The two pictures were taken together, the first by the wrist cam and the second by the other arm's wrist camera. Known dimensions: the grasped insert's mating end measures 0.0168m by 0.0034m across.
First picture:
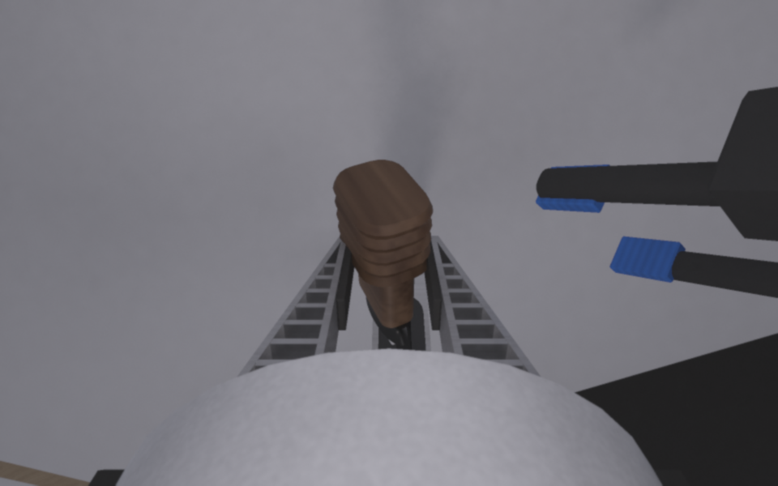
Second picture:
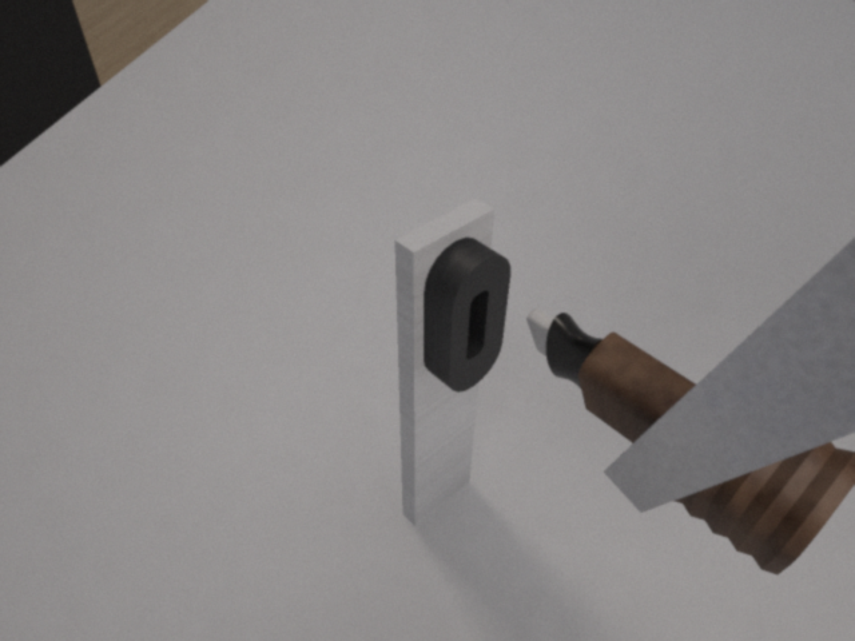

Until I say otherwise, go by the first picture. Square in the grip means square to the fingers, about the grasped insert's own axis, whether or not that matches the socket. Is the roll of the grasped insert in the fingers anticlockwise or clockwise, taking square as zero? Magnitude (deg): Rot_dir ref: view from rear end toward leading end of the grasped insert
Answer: anticlockwise, 25°
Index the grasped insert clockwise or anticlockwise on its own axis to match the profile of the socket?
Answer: clockwise
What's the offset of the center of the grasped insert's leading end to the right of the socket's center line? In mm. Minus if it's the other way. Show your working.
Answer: Leading end at [386, 326], socket at [403, 336]
Gap along the axis ≈ 11.0 mm
Pushed straight in, it lands at [386, 342]
Its miss has a component of 17.1 px to the left
Scale that way ≈ 2.64 px/mm
Offset = 17.1 / 2.64 = 6.5 mm
Answer: -6.5
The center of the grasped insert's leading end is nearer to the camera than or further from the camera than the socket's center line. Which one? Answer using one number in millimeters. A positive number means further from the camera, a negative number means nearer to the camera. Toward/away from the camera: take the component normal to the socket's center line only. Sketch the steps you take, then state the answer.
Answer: The first picture: leading end at [386, 326], socket at [403, 336]
The second picture: leading end at [536, 329], socket at [477, 326]
Let g be the gap along the axis, d the offset away from the first picture's camera, and s the offset to the right in the first picture
s ≈ -6.5 mm
In the first picture it looks 3.3 mm out along the axis: 0.53 g + 0.85 d + 0.03 s = 3.3
In the second picture it looks 10.6 mm out along the axis: 0.88 g + 0.37 d - 0.31 s = 10.6
Solving: g = 10.9 mm, d = -2.7 mm
Answer: -2.7
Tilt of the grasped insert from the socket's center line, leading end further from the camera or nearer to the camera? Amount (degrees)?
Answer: nearer, 2°
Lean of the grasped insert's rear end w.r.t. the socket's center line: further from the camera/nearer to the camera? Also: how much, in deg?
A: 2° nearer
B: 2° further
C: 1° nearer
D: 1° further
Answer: B
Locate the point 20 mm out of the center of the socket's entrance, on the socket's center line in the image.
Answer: [404, 305]
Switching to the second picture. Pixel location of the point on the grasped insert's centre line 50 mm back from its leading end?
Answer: [755, 480]
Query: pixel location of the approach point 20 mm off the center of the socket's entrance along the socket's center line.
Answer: [547, 376]
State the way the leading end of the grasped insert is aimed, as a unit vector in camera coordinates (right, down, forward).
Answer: [-0.69, -0.52, 0.51]
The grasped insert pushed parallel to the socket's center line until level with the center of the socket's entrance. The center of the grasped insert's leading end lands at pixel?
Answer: [498, 304]
